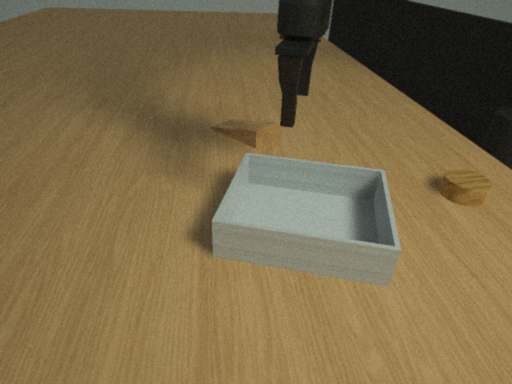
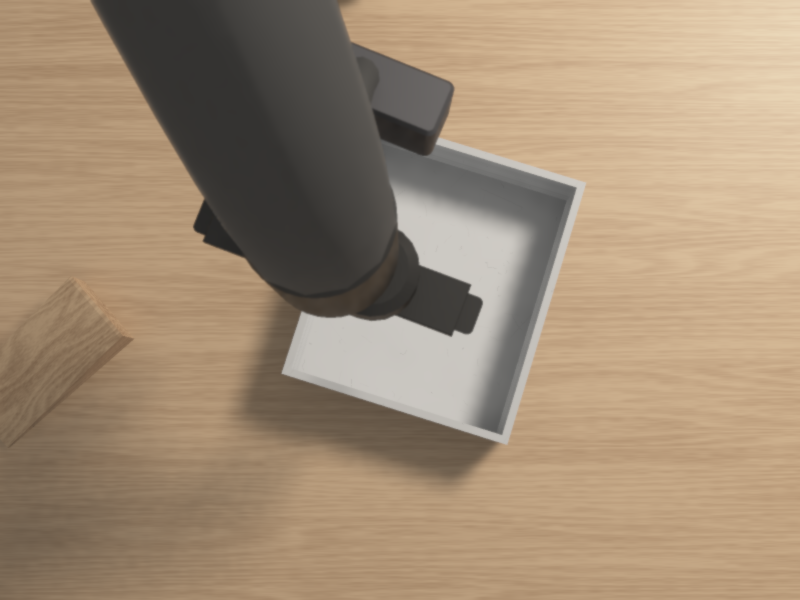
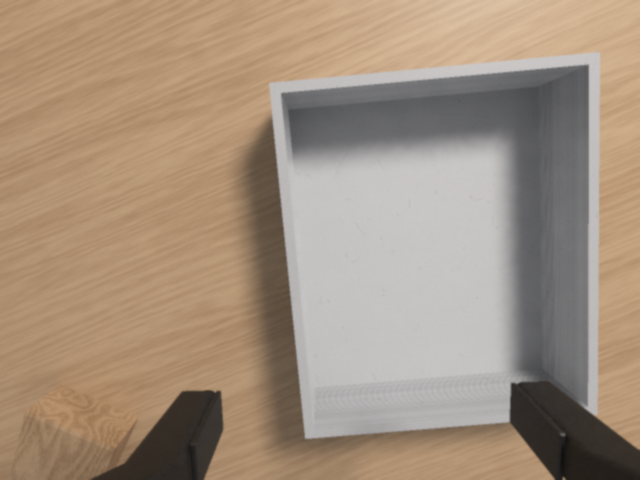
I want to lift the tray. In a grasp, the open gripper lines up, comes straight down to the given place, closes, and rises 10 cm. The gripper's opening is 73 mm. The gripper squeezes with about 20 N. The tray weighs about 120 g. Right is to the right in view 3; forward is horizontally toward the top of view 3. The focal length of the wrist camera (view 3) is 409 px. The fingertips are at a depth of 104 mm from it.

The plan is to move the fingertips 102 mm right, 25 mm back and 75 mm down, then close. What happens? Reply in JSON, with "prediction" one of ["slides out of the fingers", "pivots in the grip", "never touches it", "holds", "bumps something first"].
{"prediction": "holds"}
